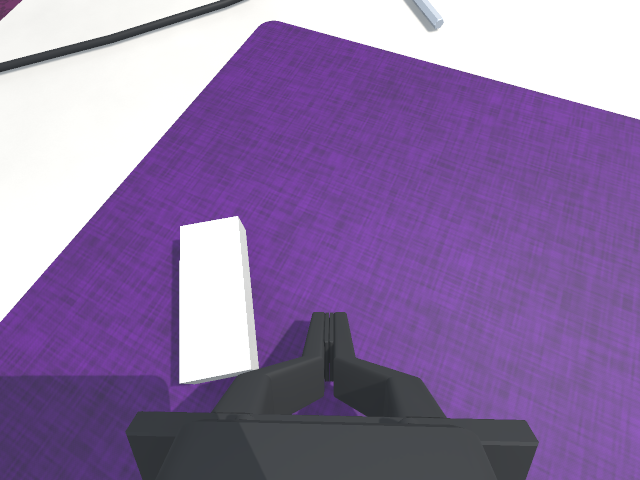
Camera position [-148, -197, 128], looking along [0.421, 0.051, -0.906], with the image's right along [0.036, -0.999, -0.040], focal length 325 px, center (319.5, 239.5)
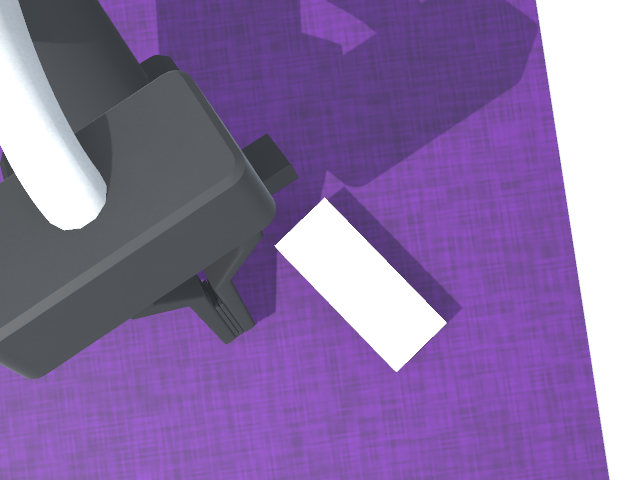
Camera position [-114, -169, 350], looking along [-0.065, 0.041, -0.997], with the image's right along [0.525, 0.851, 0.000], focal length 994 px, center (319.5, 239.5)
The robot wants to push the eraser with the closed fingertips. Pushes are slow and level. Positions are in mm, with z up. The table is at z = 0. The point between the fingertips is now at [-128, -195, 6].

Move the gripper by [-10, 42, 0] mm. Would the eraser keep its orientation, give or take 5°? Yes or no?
No

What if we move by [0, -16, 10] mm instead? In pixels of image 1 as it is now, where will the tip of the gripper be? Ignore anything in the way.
[378, 327]

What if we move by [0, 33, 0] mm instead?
[239, 328]

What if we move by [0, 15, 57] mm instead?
[255, 283]
